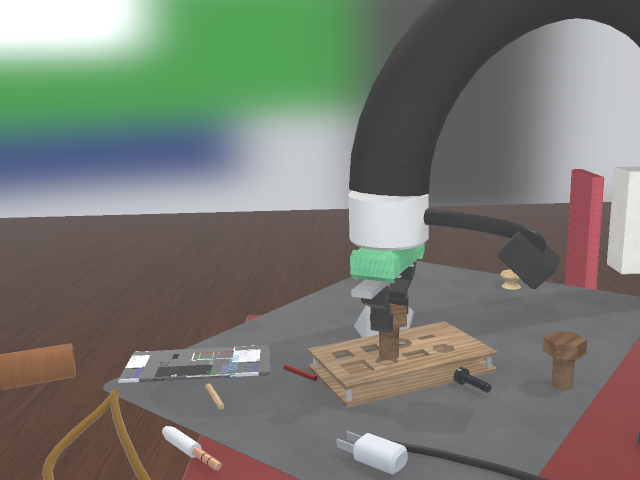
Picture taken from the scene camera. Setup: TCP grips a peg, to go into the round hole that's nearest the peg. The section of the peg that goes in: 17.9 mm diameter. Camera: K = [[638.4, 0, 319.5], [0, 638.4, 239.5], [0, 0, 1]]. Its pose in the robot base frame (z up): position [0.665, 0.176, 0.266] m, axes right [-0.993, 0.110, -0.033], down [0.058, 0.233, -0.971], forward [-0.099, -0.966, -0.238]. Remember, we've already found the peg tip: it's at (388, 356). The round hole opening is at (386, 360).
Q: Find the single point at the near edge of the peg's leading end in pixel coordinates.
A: (388, 359)
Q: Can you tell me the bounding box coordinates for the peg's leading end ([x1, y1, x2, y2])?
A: [378, 352, 398, 359]
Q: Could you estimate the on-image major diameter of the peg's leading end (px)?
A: 20 px
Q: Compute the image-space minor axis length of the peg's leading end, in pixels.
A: 7 px
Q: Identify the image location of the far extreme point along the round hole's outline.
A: (386, 356)
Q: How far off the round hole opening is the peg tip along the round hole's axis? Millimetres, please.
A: 3.7 mm
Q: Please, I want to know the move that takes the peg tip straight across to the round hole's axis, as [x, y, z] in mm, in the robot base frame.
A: [1.8, 0.6, 0.0]
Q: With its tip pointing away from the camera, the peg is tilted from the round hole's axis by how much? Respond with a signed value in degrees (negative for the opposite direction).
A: -5
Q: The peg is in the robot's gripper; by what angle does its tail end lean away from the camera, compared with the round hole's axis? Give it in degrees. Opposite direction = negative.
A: 5
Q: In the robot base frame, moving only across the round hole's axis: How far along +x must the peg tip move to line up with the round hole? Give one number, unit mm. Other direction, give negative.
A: 1.8
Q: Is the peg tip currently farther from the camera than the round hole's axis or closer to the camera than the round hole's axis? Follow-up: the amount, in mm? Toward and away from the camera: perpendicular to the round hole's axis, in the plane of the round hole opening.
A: farther, 0.9 mm
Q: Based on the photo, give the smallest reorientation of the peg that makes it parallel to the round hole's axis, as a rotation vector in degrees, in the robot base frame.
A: [-4, 2, 0]
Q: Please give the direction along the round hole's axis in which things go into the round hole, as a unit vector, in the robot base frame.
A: [0.00, 0.00, -1.00]
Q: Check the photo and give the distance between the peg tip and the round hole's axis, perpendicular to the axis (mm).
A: 1.9 mm
